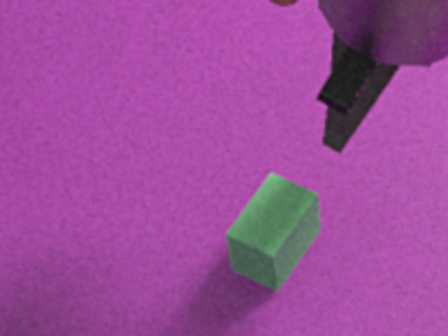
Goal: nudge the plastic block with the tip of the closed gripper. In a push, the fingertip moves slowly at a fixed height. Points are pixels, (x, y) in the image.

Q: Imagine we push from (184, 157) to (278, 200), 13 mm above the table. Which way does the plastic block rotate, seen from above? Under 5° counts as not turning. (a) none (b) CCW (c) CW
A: c

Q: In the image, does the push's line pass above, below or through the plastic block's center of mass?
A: Above it

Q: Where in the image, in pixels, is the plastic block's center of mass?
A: (274, 232)
